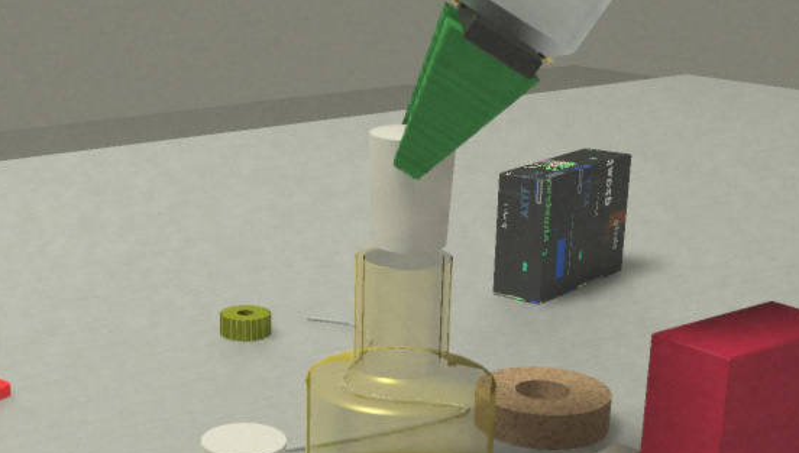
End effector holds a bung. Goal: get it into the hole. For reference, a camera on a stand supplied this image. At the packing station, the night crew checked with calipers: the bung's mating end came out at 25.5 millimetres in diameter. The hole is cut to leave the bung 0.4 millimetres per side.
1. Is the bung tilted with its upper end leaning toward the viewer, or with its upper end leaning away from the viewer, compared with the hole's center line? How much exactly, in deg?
Toward, 1°
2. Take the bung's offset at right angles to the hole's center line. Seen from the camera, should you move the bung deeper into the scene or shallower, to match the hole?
Deeper
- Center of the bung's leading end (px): (408, 242)
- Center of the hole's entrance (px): (403, 257)
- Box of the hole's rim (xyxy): [363, 246, 444, 268]
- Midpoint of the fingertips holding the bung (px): (405, 161)
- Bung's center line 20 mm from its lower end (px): (411, 182)
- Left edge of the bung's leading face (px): (370, 241)
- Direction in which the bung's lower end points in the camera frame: [0.02, 0.94, 0.35]
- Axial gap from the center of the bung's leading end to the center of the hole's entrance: 6 mm
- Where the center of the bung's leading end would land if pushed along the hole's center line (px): (407, 261)
